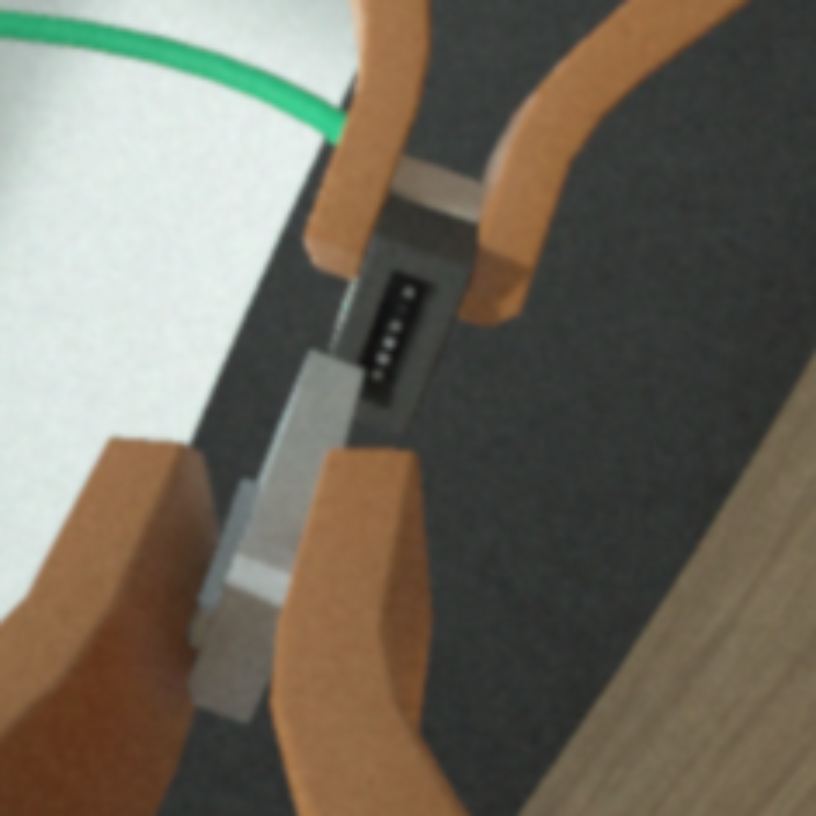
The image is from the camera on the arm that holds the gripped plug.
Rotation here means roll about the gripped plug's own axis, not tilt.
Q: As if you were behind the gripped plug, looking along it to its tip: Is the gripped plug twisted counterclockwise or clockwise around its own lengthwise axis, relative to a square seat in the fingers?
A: Clockwise

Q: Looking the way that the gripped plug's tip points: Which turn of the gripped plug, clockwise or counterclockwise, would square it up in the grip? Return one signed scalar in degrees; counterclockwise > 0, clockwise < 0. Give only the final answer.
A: +24

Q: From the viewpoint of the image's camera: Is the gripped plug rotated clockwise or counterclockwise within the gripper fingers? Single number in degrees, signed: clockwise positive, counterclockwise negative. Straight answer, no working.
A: +24
